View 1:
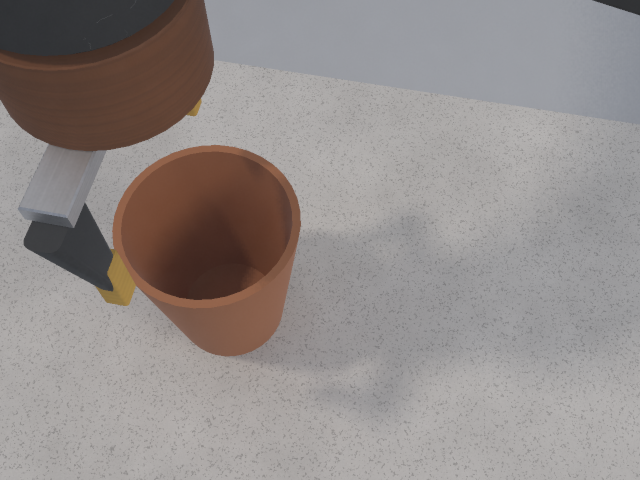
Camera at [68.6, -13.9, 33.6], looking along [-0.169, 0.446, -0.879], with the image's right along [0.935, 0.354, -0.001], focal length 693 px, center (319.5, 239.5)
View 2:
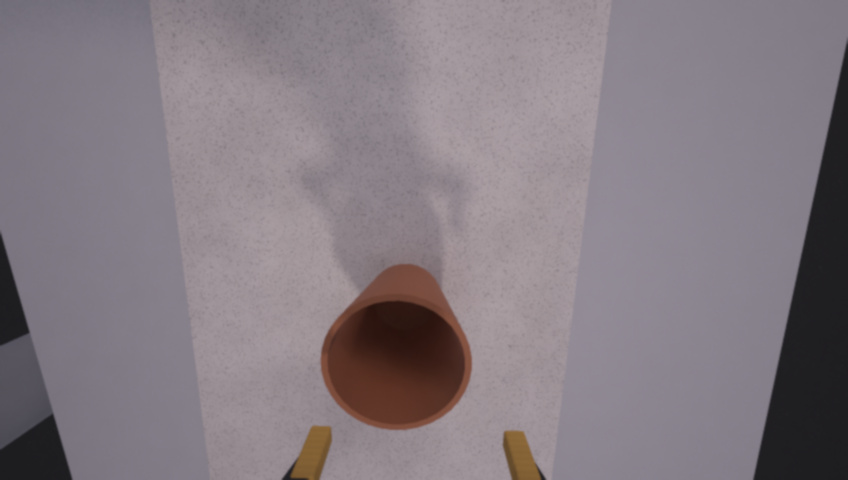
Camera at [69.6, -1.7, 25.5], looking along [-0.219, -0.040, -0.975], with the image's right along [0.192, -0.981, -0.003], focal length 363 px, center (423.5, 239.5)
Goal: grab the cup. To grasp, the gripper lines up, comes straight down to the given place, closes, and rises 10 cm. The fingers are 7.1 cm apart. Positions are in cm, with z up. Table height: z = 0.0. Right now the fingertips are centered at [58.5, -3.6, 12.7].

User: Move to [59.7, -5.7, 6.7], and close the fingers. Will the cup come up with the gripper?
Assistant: Yes.

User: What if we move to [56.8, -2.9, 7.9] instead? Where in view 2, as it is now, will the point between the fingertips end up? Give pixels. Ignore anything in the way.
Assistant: [402, 394]

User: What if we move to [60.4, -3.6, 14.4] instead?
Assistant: [426, 425]
